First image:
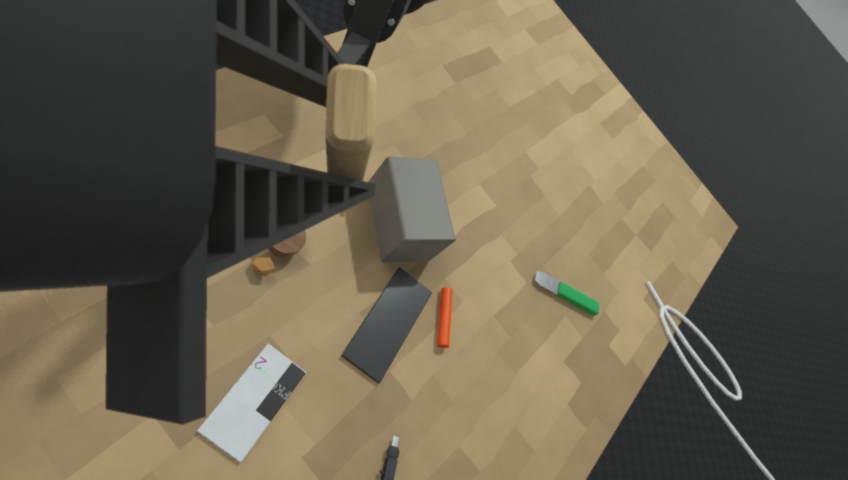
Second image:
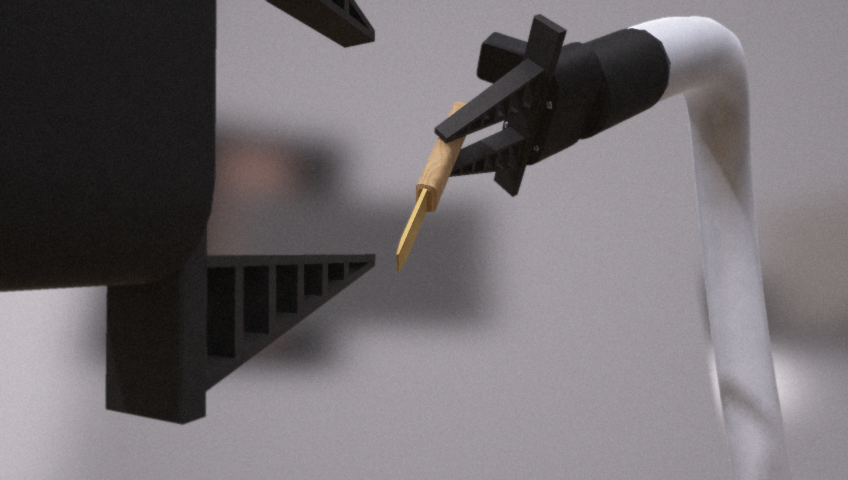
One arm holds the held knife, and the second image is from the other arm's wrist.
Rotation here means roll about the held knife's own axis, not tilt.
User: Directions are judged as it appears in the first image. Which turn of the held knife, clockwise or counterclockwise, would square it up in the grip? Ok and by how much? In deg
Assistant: counterclockwise, 2.4°
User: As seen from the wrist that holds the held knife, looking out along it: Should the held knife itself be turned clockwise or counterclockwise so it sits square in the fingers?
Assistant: counterclockwise
